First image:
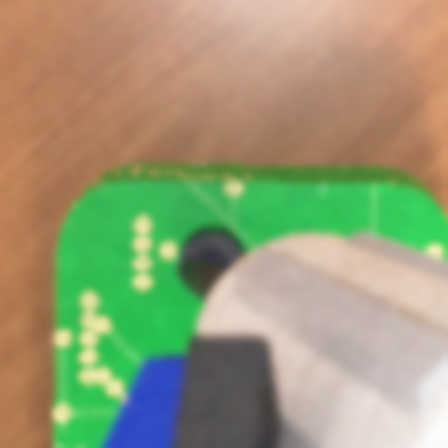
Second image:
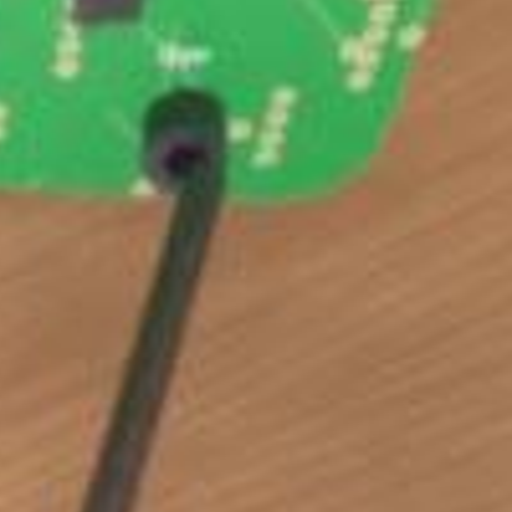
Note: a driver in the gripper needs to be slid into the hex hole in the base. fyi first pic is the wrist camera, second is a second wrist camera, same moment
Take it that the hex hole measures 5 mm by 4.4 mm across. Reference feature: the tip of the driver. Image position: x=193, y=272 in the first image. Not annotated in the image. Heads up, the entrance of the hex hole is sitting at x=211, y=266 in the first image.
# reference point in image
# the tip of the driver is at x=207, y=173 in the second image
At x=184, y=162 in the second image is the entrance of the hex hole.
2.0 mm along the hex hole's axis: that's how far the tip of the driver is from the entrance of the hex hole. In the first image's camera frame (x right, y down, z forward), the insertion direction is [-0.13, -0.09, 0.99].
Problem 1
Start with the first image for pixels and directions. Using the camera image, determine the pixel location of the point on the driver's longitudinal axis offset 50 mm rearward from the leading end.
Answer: x=280, y=330
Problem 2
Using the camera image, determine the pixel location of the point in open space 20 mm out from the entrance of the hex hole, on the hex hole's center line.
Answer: x=204, y=299
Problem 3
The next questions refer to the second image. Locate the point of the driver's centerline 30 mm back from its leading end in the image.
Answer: x=138, y=407
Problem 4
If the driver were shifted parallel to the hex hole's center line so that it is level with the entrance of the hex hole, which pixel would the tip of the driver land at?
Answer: x=207, y=160
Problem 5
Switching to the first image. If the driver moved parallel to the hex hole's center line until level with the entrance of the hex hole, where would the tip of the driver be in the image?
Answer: x=194, y=269
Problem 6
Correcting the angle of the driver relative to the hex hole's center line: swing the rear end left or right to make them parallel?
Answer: left
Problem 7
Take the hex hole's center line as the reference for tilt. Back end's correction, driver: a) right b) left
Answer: b
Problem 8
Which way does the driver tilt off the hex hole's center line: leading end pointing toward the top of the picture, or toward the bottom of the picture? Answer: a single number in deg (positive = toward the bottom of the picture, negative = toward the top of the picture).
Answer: 4
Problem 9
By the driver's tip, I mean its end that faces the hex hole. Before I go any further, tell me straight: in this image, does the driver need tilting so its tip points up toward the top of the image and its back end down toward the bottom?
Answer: Yes
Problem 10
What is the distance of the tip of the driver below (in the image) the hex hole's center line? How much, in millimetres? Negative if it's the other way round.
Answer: 0
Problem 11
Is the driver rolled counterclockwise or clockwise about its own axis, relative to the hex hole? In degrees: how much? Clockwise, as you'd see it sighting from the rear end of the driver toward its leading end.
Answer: Unclear from this view: somewhere between 5° clockwise and 27° counterclockwise. A closer look or another angle would help.
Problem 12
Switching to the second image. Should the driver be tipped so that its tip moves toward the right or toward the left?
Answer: Its tip should move toward the left.
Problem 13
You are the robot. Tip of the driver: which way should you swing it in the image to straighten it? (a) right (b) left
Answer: b
